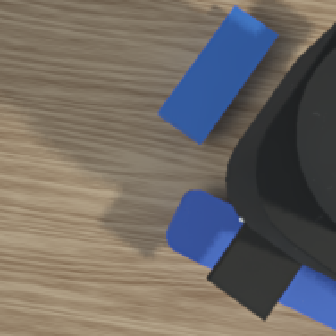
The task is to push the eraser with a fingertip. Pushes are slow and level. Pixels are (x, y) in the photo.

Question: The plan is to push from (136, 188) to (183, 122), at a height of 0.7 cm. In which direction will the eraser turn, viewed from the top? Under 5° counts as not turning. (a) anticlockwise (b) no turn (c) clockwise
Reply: b
